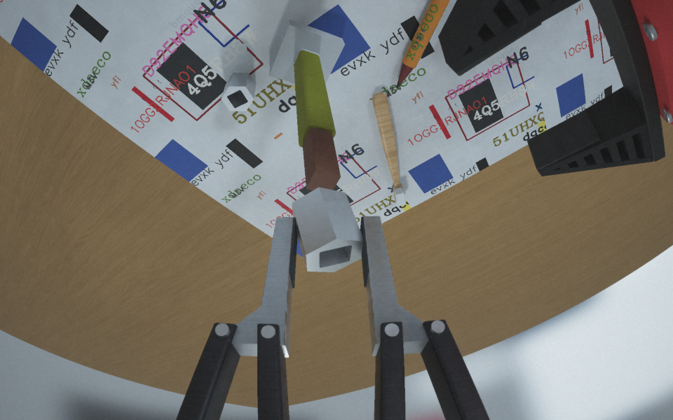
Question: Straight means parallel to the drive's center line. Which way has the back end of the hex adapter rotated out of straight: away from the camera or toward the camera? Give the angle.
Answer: Away from the camera, 5°

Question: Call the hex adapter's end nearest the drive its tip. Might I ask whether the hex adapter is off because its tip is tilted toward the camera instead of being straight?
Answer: Yes

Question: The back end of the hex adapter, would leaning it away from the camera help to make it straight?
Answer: No

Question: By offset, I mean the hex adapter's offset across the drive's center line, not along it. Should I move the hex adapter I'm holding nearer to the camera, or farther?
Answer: I should move it nearer.

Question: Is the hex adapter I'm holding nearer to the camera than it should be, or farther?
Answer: It's farther than it should be.

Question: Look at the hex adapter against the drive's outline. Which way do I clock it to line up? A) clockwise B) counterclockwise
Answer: A

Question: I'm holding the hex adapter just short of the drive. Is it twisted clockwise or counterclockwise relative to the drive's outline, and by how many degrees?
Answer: Counterclockwise, 23 degrees.

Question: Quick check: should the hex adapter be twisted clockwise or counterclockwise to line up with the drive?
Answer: clockwise

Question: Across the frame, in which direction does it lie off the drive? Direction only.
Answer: left

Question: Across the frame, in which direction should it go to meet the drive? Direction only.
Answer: right

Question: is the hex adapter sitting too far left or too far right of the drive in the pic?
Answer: too far left

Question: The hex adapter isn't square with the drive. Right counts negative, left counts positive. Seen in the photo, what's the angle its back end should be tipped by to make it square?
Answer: 9°
